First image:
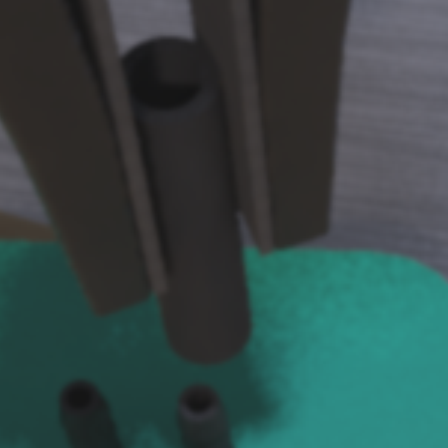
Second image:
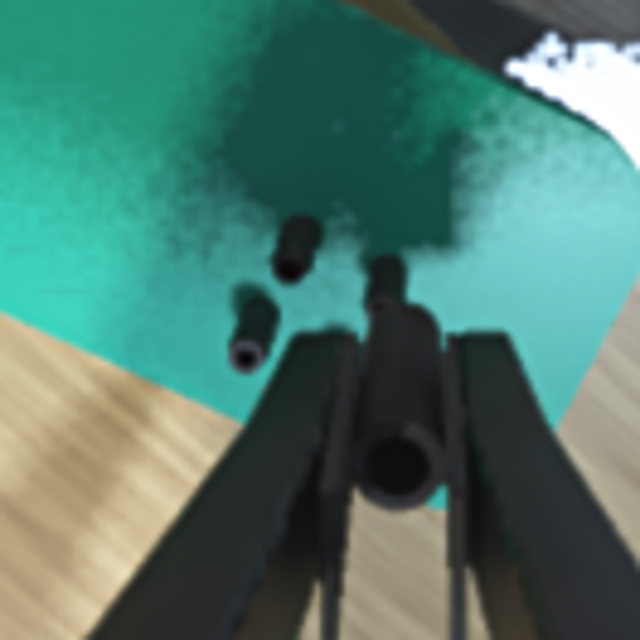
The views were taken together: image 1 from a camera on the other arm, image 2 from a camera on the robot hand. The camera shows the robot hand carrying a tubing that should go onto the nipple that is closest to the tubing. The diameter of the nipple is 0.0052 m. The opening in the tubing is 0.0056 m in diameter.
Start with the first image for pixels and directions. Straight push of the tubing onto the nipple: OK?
No. Move the tubing 2.4 mm left and 1.5 mm towards the camera. Then slide it straight on.
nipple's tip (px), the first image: (198, 401)
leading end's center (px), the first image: (208, 328)
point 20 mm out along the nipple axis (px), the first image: (174, 294)
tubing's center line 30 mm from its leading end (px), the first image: (173, 125)
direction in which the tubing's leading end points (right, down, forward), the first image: [0.01, 0.41, 0.91]
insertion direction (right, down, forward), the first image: [0.02, 0.39, 0.92]
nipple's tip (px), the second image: (382, 313)
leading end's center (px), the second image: (403, 336)
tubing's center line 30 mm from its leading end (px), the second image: (399, 442)
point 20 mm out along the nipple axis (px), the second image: (374, 375)
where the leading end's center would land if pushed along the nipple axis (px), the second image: (406, 304)
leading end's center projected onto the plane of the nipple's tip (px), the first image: (220, 383)
